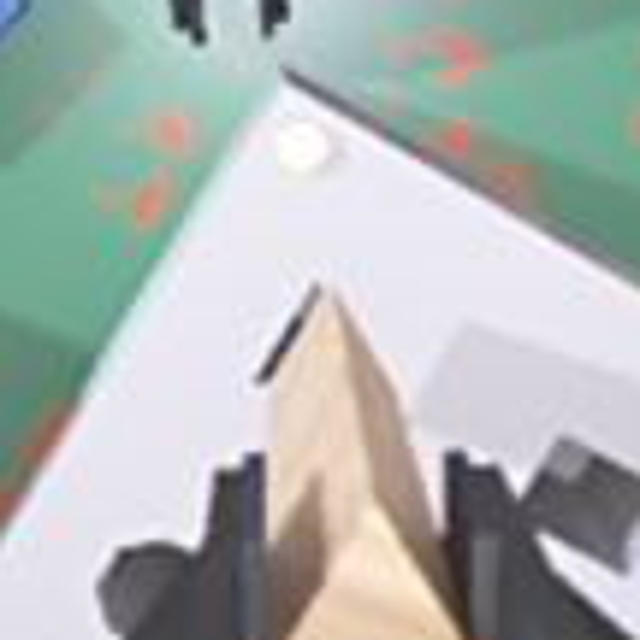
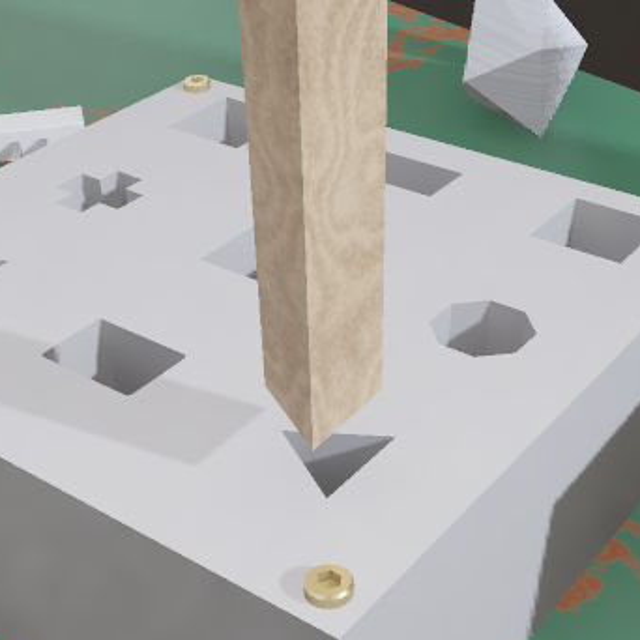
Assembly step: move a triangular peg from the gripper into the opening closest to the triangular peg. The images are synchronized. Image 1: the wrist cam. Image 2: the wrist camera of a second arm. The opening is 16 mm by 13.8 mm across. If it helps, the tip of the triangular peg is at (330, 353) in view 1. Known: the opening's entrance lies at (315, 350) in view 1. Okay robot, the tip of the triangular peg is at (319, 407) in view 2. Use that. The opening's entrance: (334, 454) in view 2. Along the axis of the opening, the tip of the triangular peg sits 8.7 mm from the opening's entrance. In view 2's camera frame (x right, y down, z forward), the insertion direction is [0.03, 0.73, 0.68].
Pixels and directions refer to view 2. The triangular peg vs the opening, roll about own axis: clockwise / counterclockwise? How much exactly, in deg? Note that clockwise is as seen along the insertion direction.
2 deg counterclockwise
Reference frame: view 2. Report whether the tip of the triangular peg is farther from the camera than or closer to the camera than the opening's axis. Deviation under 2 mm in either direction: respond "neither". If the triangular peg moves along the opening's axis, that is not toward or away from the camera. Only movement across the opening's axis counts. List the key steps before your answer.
View 2: tip at (319, 407), opening at (334, 454)
View 1: tip at (330, 353), opening at (315, 350)
Let g be the gap along the axis, d the offset away from view 2's camera, and s the offset to the right in view 2
s ≈ -1.8 mm
In view 2 it looks 6.0 mm out along the axis: 0.78 g + 0.62 d = 6.0
In view 1 it looks 0.7 mm out along the axis: 0.22 g + 0.98 d - 0.01 s = 0.7
Solving: g = 8.7 mm, d = -1.3 mm
Final answer: neither
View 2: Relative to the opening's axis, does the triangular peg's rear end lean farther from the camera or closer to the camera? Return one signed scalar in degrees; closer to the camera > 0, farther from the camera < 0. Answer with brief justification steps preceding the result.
If it were straight, the triangular peg would be seen about 54° from end-on
It's seen about 54° from end-on
Its rear end leans 54 - 54 = 0°
Final answer: 0
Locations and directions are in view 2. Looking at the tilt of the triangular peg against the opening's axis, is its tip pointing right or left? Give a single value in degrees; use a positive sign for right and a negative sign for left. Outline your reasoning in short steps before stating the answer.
Tip at (319, 407)
30 mm back along its center line: (313, 187)
If it were straight, that would be at (313, 187)
The difference has a component of 0.0 px left
At about 9.04 px/mm, that's 0.0 / 9.04 = 0.0 mm
Its rear end leans asin(0.0 / 30) = 0° that way
Final answer: 0
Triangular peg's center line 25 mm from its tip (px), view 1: (338, 404)
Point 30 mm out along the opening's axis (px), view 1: (322, 408)
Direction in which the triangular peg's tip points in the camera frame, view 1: [0.02, 0.00, 1.00]
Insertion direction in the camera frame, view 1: [0.02, 0.00, 1.00]
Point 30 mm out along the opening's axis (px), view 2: (330, 252)
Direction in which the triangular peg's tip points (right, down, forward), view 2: [0.03, 0.73, 0.68]
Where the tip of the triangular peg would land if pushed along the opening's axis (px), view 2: (321, 460)
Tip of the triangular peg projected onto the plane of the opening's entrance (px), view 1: (328, 338)
